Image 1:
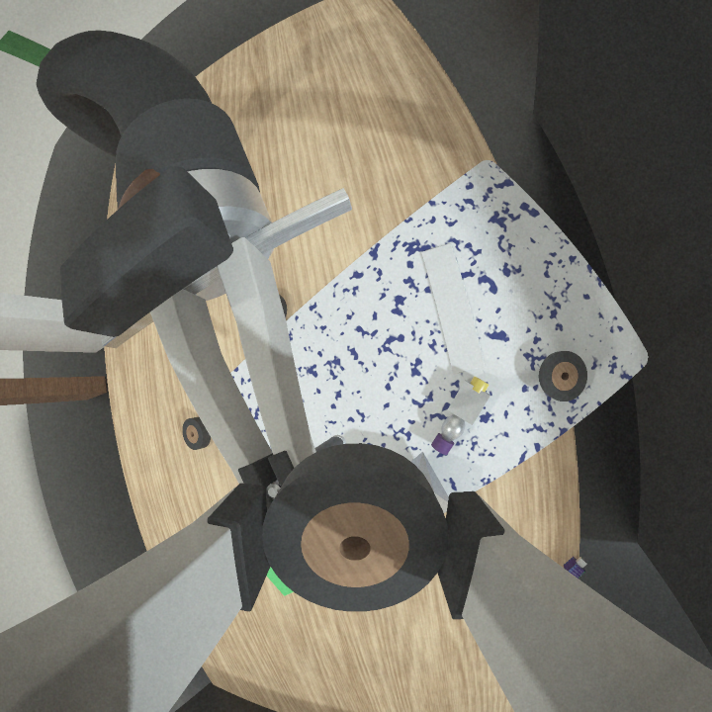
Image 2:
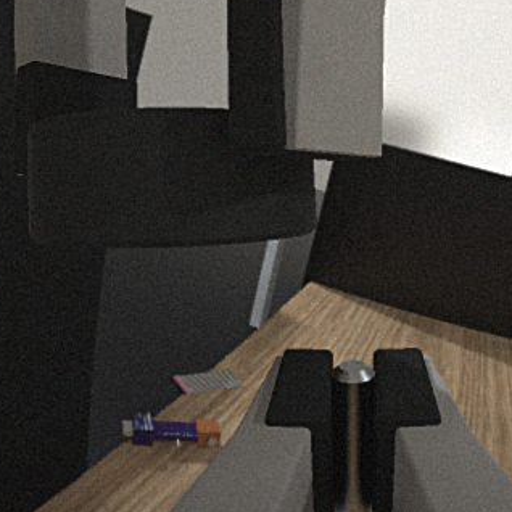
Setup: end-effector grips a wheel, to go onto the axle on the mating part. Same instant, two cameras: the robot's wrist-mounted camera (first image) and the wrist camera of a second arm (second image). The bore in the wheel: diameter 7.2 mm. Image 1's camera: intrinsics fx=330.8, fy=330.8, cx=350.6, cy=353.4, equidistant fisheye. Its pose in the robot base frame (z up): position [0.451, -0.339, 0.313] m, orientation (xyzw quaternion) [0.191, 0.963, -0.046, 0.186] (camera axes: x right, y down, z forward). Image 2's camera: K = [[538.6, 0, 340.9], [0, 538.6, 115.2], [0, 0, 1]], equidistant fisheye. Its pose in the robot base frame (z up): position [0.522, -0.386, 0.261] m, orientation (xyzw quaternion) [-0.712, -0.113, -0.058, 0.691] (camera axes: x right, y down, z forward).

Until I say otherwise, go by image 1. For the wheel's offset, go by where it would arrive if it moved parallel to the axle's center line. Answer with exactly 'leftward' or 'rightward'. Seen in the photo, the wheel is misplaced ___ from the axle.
rightward

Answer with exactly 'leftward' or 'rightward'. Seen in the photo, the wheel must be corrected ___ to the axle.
leftward

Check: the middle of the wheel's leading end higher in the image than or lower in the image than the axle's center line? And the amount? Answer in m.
0.0005 m lower

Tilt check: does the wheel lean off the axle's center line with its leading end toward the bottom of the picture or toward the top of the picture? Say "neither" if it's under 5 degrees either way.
Up

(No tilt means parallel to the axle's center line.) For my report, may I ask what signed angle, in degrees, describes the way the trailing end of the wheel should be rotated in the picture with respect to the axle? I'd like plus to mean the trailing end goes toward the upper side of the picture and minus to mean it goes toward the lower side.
+8°

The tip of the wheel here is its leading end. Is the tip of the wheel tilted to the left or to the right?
The tip is tilted to the left.
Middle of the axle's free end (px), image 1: [272, 492]
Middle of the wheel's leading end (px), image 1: [356, 516]
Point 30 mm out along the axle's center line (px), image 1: [230, 523]
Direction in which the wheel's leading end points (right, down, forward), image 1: [0.03, -0.02, 1.00]
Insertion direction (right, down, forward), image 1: [0.15, 0.11, 0.98]
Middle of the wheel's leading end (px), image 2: [173, 236]
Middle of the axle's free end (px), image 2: [353, 365]
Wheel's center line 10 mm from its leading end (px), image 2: [171, 171]
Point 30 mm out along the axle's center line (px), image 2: [352, 137]
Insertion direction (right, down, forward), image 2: [0.01, 1.00, 0.02]
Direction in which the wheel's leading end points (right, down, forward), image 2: [0.06, 0.99, -0.15]
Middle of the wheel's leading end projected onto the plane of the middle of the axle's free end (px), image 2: [180, 321]
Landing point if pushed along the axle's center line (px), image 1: [362, 500]

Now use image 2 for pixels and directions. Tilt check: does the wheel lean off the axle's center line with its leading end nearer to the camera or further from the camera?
Nearer
